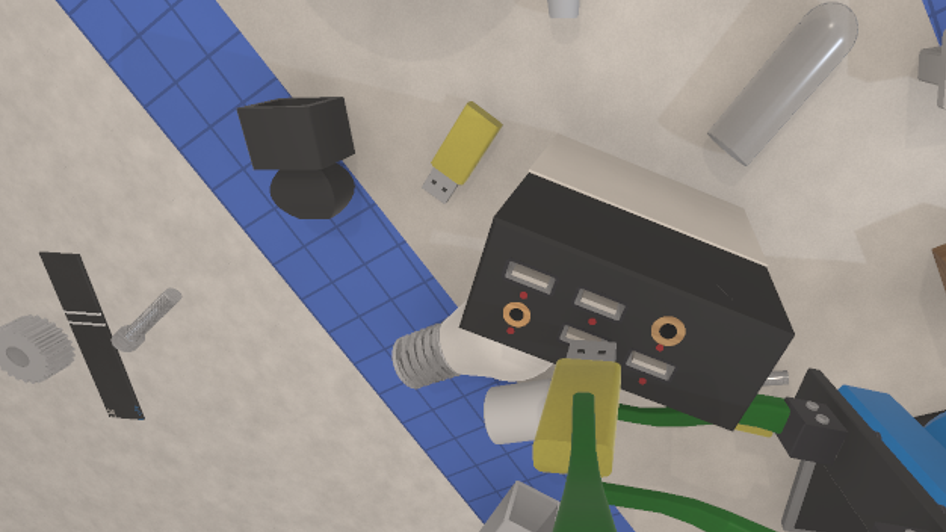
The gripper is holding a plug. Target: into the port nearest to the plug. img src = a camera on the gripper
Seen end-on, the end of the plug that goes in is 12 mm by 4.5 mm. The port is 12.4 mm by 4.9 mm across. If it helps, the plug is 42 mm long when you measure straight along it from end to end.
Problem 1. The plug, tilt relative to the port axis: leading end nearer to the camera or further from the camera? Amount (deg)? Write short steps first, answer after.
Leading end at (593, 347)
10 mm back along its center line: (589, 368)
If it were straight, that would be at (589, 368)
The difference has a component of 0.0 px further from the camera
At about 3.37 px/mm, that's 0.0 / 3.37 = 0.0 mm
Its rear end leans asin(0.0 / 10) = 0° that way
Answer: 0°
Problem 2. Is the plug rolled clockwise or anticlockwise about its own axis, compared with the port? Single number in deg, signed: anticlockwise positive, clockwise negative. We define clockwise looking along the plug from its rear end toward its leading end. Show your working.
Across its leading end, its midline runs from (570, 346) to (616, 349)
Matched to the port, that would run from (572, 339) to (614, 355)
So it's rolled about 20° anticlockwise
Answer: +20
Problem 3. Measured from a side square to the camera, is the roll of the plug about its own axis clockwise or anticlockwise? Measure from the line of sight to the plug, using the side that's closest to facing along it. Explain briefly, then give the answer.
Across its leading end, its midline runs from (570, 346) to (616, 349)
Square to the camera, that would run from (571, 343) to (615, 352)
So it's rolled about 8° anticlockwise
Answer: Anticlockwise
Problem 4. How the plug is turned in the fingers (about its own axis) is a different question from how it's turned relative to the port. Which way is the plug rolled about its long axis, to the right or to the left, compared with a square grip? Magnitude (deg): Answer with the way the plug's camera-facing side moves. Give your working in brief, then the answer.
Across its leading end, its midline runs from (570, 346) to (616, 349)
Square in the fingers, that would run from (570, 346) to (616, 349)
So it's rolled about 0°
Answer: 0°
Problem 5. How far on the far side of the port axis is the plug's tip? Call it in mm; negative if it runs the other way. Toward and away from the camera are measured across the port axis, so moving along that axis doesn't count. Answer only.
+0.5
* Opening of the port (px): (583, 340)
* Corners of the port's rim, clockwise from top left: (565, 324), (609, 341), (602, 355), (559, 339)
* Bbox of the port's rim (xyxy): [559, 324, 609, 355]
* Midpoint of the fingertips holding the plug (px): (583, 417)
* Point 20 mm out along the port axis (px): (574, 383)
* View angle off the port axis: 31°
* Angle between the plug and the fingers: 7°
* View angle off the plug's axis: 32°
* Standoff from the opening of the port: 1.9 mm
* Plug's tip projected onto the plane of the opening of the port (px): (594, 344)
